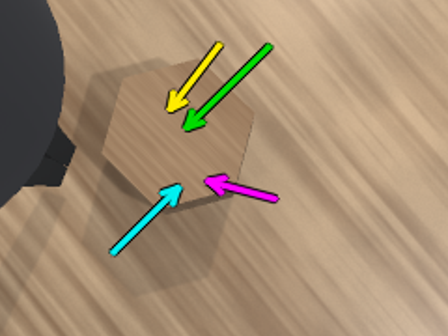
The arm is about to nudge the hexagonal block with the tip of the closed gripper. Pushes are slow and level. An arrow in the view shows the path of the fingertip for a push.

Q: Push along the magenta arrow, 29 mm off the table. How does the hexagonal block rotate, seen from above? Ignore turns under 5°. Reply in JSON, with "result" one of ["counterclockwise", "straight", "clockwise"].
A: {"result": "clockwise"}

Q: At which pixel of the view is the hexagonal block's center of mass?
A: (181, 141)

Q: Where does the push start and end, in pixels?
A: From (275, 198) to (208, 181)
